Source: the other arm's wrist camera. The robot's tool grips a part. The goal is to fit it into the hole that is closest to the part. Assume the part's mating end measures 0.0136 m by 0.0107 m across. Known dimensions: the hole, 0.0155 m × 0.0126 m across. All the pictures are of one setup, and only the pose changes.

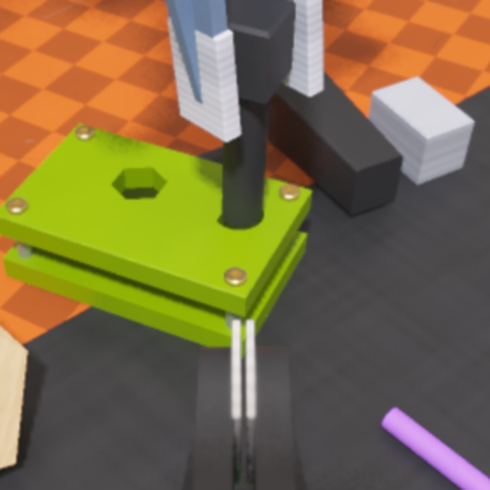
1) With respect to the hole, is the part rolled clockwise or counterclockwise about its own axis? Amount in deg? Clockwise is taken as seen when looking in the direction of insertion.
0 degrees

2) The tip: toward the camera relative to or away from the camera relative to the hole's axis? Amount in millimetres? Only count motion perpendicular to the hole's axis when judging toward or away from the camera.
Away, 0.5 mm
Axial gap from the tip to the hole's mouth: 0.2 mm

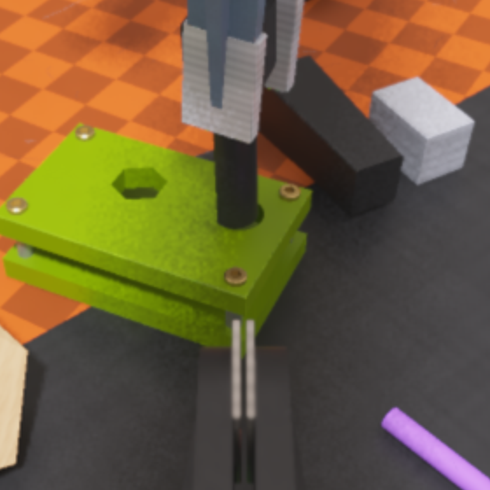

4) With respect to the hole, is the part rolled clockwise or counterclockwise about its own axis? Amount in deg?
Counterclockwise, 5 degrees

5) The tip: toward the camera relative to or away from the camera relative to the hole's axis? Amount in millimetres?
Toward, 2.0 mm
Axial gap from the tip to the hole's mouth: 0.9 mm

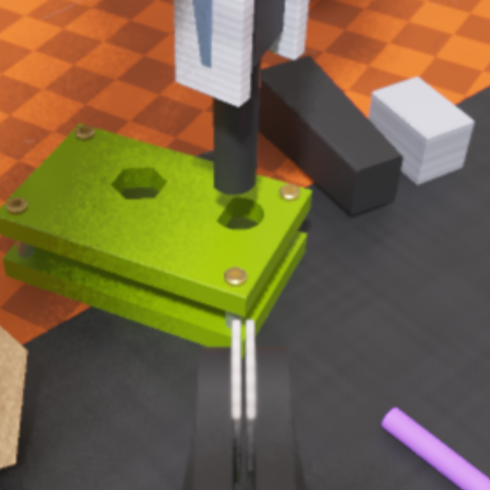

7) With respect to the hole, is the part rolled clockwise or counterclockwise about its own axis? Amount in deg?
Clockwise, 1 degree

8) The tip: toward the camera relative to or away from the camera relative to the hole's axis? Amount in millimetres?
Away, 1.4 mm
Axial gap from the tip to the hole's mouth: 10.9 mm

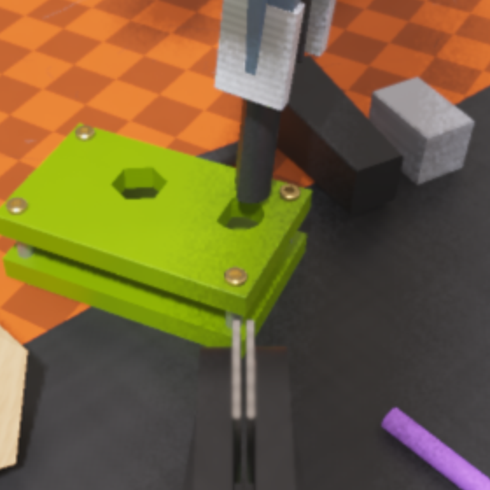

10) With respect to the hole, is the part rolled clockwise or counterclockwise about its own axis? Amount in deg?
Counterclockwise, 27 degrees

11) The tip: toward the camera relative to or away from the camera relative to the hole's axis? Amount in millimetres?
Away, 6.8 mm
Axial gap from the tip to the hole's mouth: 2.7 mm

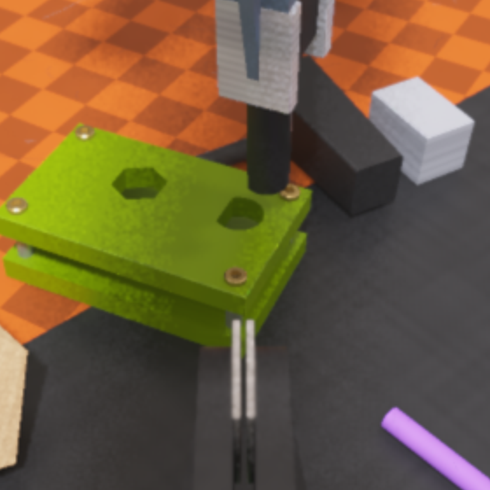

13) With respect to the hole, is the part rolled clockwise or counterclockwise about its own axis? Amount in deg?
0 degrees

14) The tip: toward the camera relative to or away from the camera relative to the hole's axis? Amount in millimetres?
Away, 3.4 mm
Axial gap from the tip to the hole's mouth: 10.2 mm
